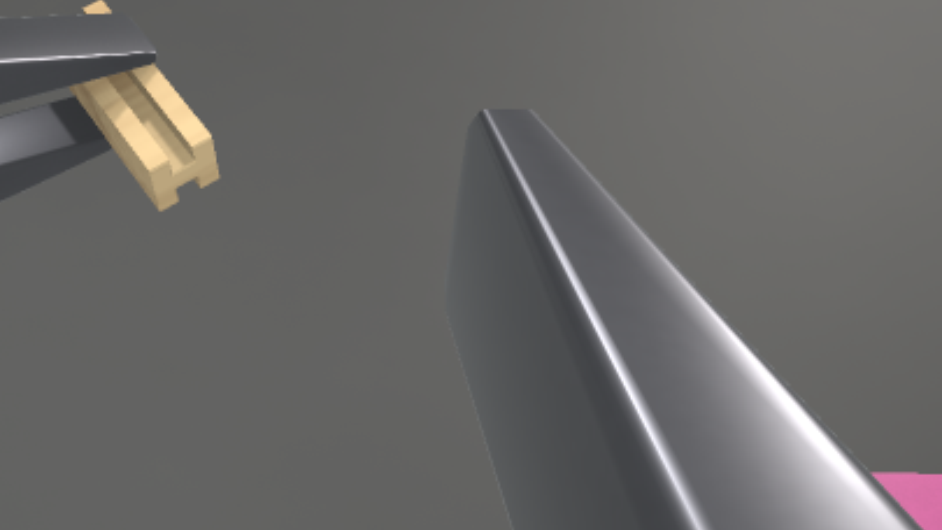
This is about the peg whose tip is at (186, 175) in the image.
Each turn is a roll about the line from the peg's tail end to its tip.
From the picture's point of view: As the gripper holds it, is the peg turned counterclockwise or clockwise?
Counterclockwise
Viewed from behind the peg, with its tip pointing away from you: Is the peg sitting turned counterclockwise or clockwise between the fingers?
Clockwise
